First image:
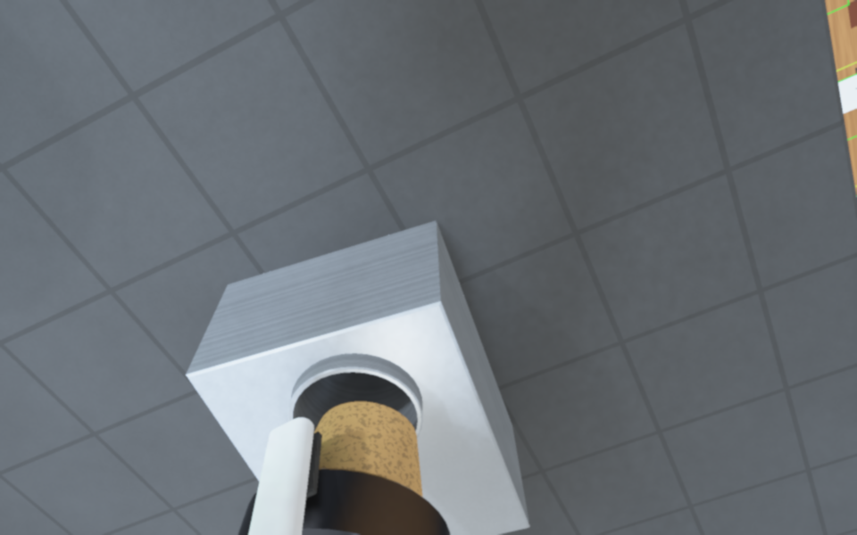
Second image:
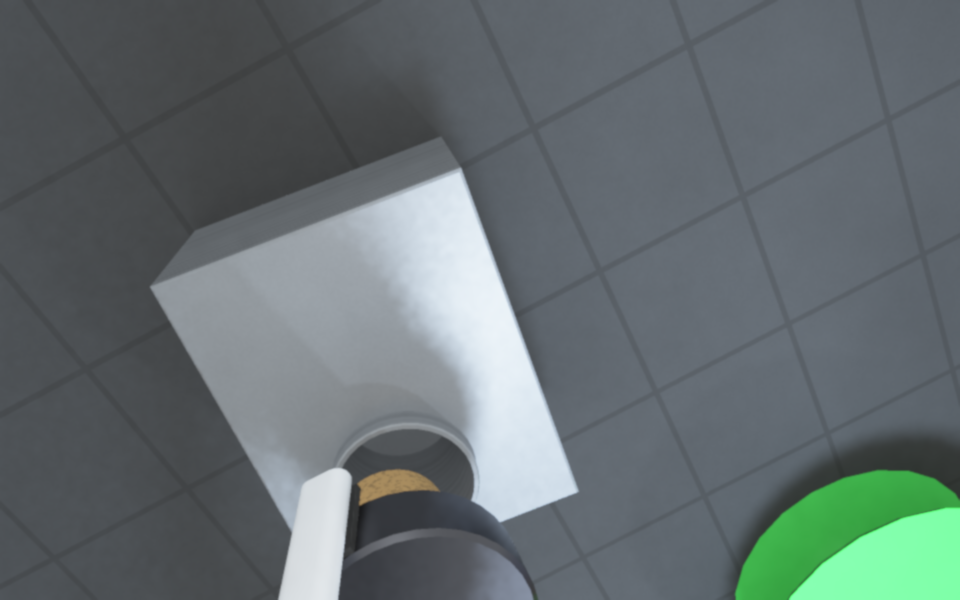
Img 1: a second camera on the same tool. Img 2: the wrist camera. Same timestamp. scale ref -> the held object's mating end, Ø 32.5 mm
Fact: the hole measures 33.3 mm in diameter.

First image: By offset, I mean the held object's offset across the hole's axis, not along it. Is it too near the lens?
Yes

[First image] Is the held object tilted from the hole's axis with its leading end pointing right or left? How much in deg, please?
Right, 5.0°

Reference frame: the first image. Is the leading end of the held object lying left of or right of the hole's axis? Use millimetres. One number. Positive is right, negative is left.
3.6

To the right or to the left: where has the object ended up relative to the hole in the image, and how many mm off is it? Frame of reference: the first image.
To the right, 3.6 mm

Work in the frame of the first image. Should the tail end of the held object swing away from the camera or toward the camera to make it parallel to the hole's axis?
Toward
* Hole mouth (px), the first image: x=355, y=420
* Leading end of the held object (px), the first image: x=367, y=435
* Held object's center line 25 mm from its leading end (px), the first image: x=350, y=524
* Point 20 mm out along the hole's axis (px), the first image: x=348, y=479
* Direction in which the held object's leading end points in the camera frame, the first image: [0.08, -0.59, 0.80]
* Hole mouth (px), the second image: x=406, y=488
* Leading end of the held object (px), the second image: x=391, y=519
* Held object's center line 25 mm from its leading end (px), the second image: x=407, y=586
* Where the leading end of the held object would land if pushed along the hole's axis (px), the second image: x=390, y=498
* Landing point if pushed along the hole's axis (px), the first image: x=369, y=413

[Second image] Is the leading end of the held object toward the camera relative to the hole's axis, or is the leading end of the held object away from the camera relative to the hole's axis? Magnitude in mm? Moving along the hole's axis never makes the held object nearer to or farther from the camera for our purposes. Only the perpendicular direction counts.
Away, 2.3 mm

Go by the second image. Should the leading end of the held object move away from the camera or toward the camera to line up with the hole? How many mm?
Toward, 2.3 mm
